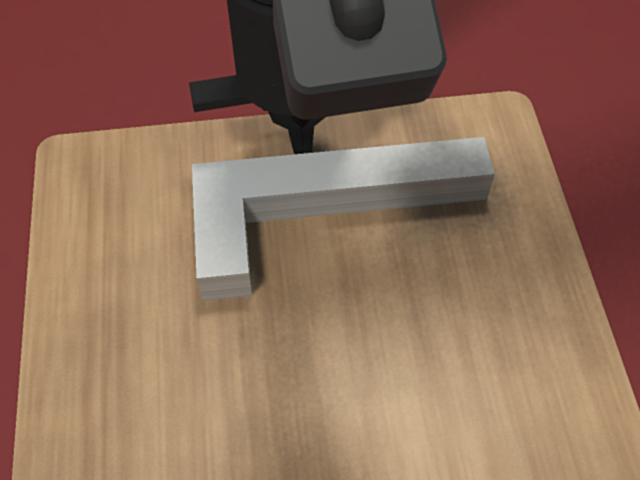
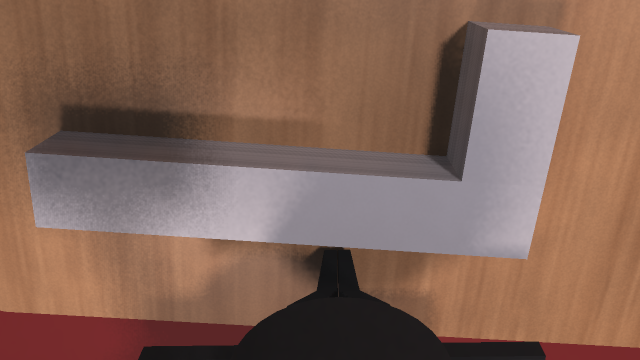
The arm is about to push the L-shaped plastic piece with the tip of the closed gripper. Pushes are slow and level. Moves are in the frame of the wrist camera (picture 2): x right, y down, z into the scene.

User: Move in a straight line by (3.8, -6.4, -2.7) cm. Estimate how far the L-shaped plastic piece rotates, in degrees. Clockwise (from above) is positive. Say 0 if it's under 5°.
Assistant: -34

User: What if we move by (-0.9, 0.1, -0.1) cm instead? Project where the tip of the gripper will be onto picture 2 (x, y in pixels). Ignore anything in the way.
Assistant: (310, 274)

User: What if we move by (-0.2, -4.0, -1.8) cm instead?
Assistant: (331, 144)

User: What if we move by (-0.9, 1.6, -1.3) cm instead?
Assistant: (311, 328)

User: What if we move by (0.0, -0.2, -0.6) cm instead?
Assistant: (338, 266)
